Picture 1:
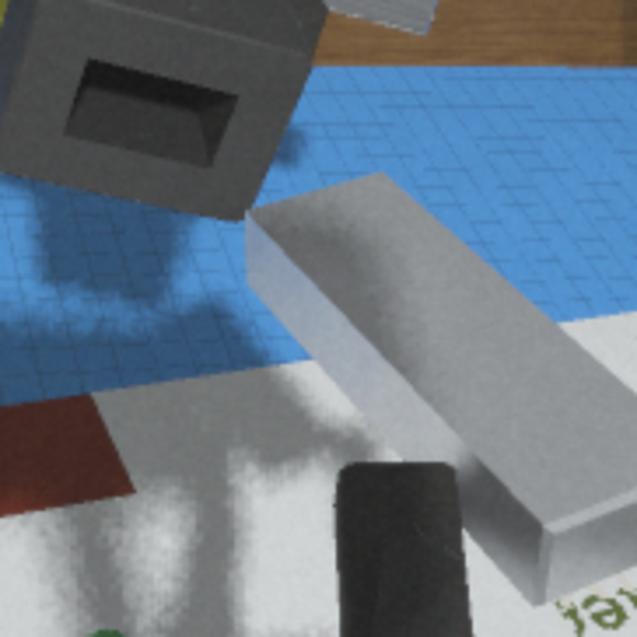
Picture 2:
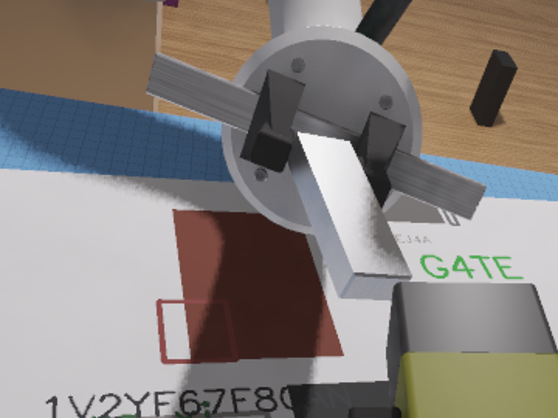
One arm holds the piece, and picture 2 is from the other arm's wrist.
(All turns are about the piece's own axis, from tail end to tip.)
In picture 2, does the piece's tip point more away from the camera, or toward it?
toward

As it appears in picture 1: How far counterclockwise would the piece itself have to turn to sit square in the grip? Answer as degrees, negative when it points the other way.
-2.2
